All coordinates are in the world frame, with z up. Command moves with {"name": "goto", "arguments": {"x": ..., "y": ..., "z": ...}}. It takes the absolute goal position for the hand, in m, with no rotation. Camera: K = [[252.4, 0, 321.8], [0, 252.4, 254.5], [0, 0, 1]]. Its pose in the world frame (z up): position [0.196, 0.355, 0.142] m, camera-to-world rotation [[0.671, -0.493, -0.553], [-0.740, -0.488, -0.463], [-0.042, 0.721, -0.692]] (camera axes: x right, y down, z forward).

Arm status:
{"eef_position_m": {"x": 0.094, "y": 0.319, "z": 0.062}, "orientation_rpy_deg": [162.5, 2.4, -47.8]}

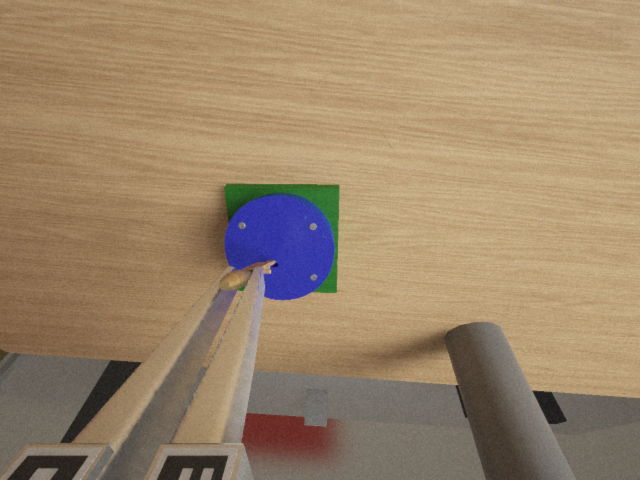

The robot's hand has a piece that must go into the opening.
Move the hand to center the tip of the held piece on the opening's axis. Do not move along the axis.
{"name": "goto", "arguments": {"x": 0.092, "y": 0.317, "z": 0.063}}
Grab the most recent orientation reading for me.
[162.5, 2.4, -47.8]
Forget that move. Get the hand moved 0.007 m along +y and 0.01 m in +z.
{"name": "goto", "arguments": {"x": 0.094, "y": 0.326, "z": 0.072}}
